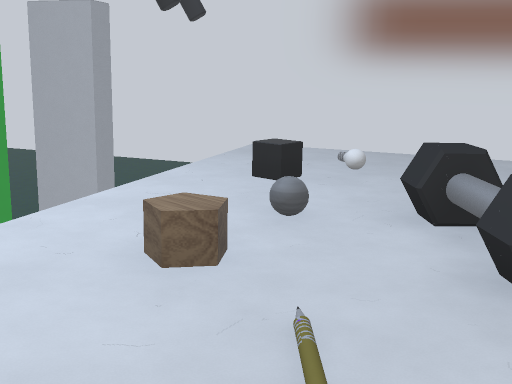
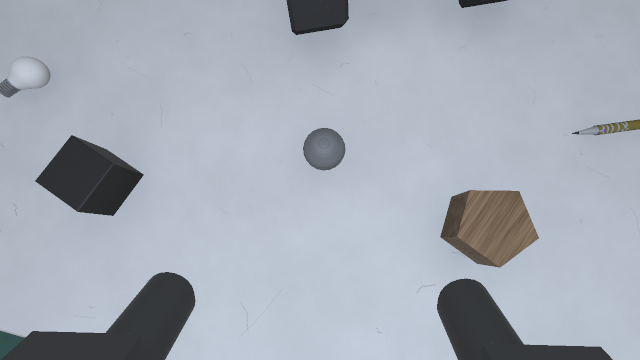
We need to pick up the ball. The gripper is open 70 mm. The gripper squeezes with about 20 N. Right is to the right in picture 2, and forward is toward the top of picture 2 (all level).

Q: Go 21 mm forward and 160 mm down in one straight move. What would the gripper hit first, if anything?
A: The table
